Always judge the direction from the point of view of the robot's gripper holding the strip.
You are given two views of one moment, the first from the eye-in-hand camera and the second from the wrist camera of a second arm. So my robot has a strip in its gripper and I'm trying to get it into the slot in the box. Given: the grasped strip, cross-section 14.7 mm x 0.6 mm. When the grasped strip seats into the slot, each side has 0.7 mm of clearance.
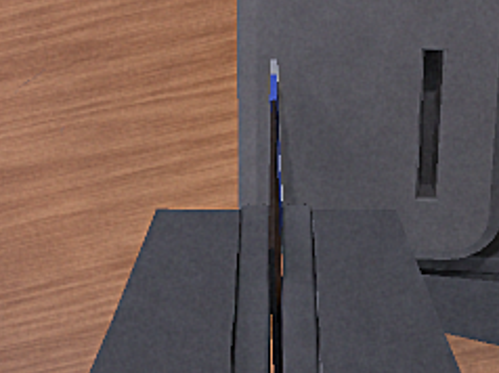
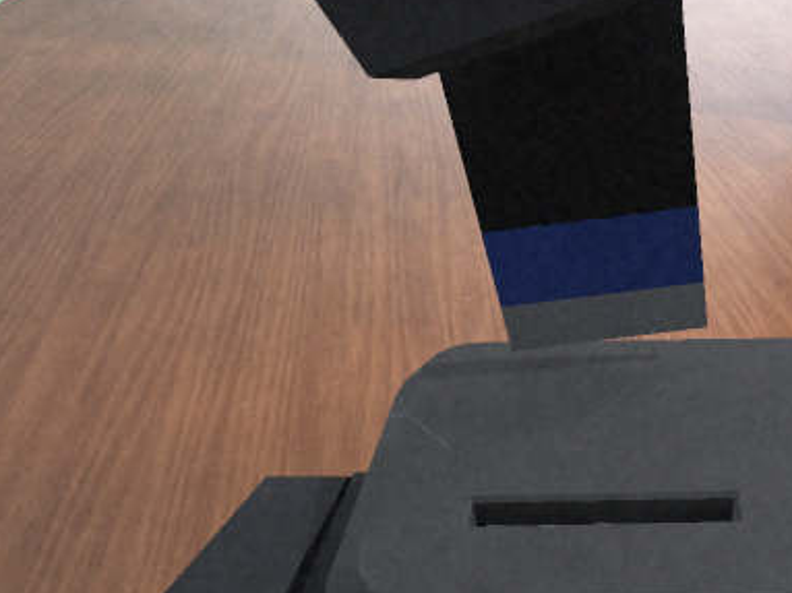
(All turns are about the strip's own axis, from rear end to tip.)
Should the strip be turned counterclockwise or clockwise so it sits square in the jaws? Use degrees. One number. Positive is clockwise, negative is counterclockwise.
2
